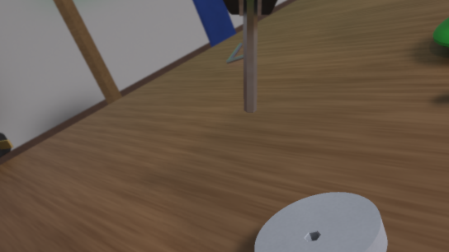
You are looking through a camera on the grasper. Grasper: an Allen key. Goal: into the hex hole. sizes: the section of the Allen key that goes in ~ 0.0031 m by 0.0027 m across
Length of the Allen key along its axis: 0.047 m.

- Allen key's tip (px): [250, 110]
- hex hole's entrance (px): [312, 236]
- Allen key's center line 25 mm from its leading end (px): [250, 3]
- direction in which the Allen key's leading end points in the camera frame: [0.00, 0.88, 0.48]
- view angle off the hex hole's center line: 54.2°
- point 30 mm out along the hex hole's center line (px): [272, 132]
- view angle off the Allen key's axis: 65.8°
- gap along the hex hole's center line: 33.7 mm
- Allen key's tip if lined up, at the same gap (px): [267, 118]
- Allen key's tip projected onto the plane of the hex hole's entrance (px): [294, 221]
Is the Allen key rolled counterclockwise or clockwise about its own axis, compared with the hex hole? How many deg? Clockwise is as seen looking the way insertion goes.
Hard to tell from this view: probably between 12.0° clockwise and 20.0° counterclockwise. A closer look or another angle would help.
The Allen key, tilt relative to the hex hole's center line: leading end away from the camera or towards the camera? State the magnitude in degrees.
away, 6.7°
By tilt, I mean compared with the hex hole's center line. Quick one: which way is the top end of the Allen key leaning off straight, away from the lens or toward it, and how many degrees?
Toward the lens, 6.7°
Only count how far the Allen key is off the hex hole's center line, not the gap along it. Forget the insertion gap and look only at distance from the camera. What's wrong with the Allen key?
Too far from the camera.
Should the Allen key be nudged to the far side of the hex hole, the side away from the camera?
No
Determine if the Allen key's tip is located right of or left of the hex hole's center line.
left
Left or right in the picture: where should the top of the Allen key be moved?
Left
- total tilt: 20.8°
